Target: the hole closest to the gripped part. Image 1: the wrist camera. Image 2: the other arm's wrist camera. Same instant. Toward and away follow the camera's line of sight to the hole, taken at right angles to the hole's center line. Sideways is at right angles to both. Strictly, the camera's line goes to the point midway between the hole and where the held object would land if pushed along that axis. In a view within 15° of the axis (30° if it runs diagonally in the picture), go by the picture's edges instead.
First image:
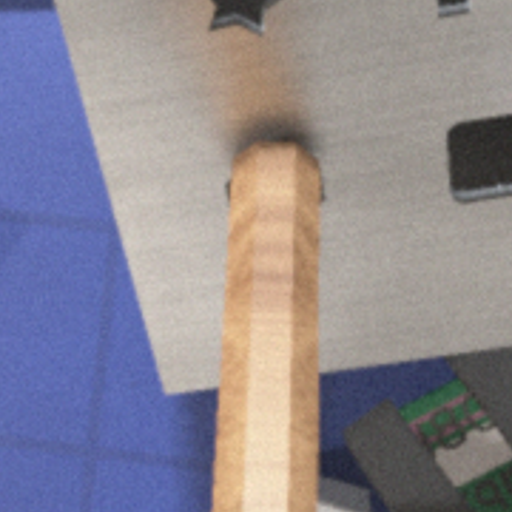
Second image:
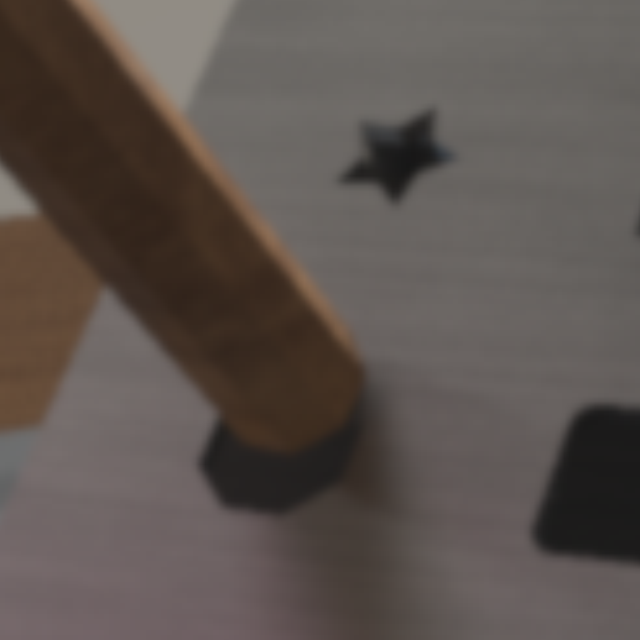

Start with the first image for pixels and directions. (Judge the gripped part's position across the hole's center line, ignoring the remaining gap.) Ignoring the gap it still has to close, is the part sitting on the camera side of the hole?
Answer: Yes
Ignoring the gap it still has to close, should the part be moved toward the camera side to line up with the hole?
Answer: No
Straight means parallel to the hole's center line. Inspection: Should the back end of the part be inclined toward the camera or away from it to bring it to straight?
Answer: The back end should be inclined 6° toward the camera.
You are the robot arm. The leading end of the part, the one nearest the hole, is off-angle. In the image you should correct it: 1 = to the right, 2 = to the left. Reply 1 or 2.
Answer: 2
